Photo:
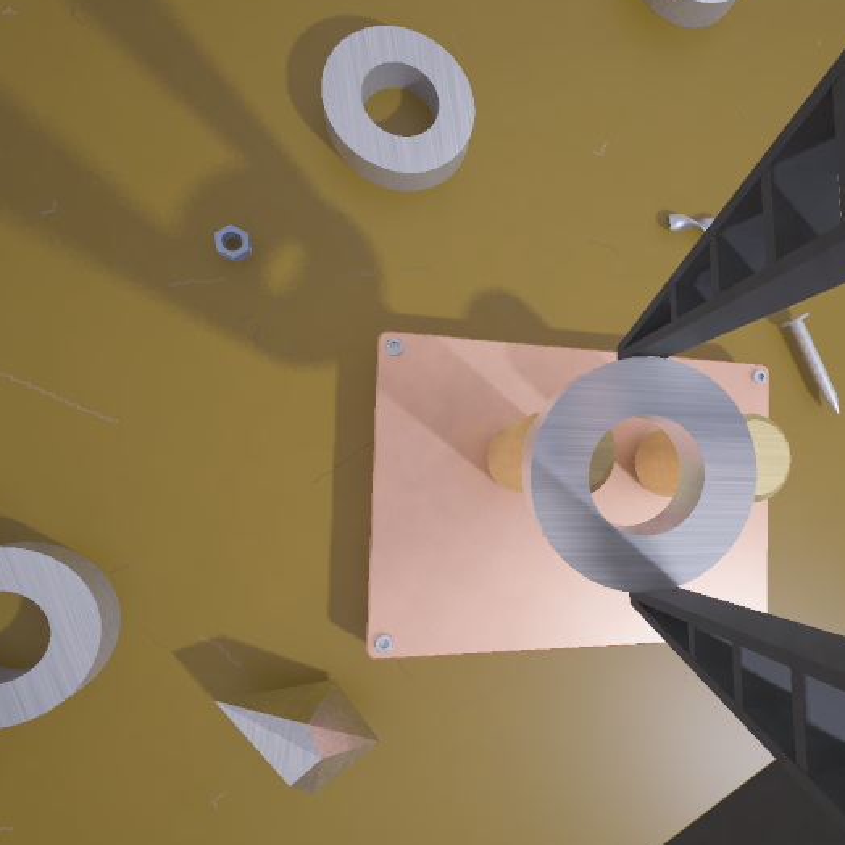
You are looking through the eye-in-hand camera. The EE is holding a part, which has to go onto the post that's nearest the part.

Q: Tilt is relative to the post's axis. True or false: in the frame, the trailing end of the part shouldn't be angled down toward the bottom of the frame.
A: True
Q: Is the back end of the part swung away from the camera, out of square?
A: No
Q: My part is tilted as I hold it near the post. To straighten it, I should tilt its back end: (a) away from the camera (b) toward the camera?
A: a
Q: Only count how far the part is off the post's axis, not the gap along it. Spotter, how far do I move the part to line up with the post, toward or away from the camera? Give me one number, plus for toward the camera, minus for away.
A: +8.1 mm
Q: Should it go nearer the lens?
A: Yes
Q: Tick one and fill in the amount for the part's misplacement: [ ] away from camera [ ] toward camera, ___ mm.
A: Away from camera, 8.1 mm
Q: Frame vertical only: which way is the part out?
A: Toward the bottom
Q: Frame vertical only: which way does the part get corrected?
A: Toward the top
